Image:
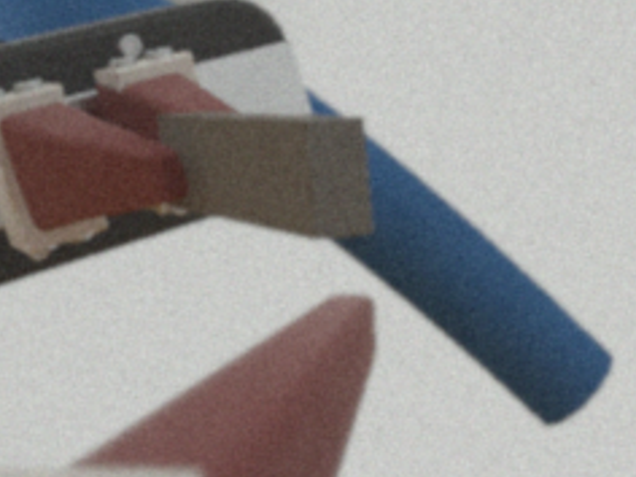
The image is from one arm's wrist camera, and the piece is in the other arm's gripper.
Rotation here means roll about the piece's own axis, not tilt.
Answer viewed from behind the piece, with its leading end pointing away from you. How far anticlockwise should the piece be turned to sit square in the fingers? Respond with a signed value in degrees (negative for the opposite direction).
-11.2
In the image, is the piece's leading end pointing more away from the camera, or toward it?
Toward
